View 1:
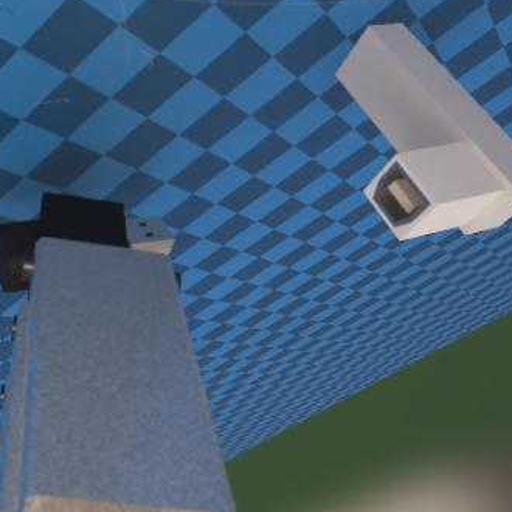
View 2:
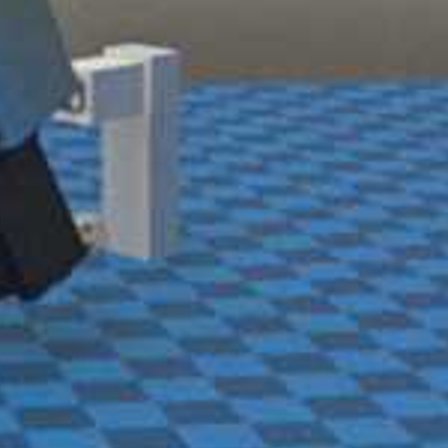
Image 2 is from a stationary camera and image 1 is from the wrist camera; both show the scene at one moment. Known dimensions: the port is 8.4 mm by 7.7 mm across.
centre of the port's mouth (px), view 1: (398, 197)
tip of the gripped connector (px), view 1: (163, 238)
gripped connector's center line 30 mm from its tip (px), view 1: (42, 253)
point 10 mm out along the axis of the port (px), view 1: (358, 206)
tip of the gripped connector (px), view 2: (96, 231)
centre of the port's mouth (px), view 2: (72, 94)
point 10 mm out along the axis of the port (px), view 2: (41, 99)
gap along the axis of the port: 28.9 mm
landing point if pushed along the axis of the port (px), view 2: (188, 210)
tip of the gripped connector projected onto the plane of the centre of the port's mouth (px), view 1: (264, 218)

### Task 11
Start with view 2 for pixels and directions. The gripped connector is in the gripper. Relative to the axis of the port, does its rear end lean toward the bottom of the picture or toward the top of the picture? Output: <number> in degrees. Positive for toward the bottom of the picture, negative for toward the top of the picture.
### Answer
3

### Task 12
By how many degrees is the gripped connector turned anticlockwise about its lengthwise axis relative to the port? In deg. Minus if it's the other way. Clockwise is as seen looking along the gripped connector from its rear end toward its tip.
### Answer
13

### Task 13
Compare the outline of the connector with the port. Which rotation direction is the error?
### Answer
Counterclockwise

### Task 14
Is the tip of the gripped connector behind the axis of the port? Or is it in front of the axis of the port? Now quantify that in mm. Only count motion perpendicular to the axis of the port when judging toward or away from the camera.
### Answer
in front, 27.4 mm

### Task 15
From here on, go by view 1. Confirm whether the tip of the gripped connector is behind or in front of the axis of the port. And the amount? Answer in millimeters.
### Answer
behind, 40.5 mm

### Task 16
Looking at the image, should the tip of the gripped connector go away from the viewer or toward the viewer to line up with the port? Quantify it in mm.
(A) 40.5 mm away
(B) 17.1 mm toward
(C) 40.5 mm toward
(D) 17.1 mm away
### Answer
C
